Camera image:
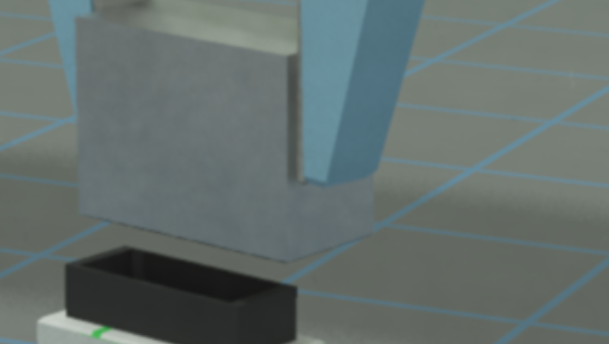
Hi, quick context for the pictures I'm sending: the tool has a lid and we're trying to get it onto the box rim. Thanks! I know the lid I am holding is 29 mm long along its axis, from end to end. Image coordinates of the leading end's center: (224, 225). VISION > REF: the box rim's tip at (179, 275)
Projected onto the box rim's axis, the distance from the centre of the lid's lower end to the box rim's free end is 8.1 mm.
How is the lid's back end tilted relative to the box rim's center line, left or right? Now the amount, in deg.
0 degrees
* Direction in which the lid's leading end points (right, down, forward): [-0.02, 0.95, 0.30]
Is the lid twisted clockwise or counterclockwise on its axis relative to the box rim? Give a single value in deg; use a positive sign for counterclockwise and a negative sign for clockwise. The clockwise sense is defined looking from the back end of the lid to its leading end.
0
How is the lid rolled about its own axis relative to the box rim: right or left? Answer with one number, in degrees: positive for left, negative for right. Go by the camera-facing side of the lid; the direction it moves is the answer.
0
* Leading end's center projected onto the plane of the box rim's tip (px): (224, 280)
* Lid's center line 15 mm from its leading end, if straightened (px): (224, 121)
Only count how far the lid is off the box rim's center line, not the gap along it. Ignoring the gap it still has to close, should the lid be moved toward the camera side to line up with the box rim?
No
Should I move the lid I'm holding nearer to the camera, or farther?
I should move it farther.
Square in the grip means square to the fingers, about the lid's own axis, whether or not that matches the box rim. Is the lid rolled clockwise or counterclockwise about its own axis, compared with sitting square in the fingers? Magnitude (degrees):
6 degrees counterclockwise
